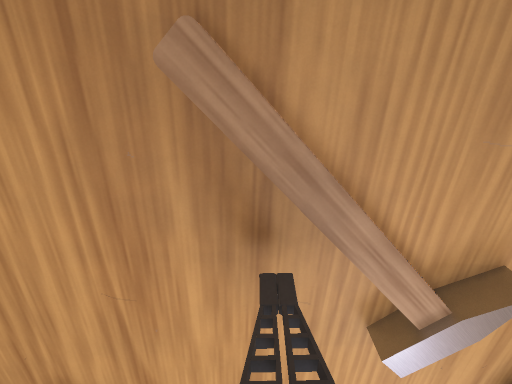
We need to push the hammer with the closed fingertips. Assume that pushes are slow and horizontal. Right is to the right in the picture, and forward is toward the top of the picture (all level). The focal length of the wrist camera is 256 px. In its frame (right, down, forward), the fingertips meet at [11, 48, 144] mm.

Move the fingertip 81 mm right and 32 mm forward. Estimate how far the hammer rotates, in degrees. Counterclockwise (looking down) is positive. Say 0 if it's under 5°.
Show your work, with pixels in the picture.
The push goes from [275, 277] to [436, 229].
In the picture, it goes mostly right.
The center of mass is at [422, 312]. Projected to the push's height, it's at [426, 318].
The push's line passes above the center of mass.
Pushing right, above the center of mass, turns it clockwise.
Answer: -37

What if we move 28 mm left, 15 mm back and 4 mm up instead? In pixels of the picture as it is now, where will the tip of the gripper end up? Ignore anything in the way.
[226, 303]

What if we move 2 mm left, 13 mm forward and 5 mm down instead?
[272, 252]
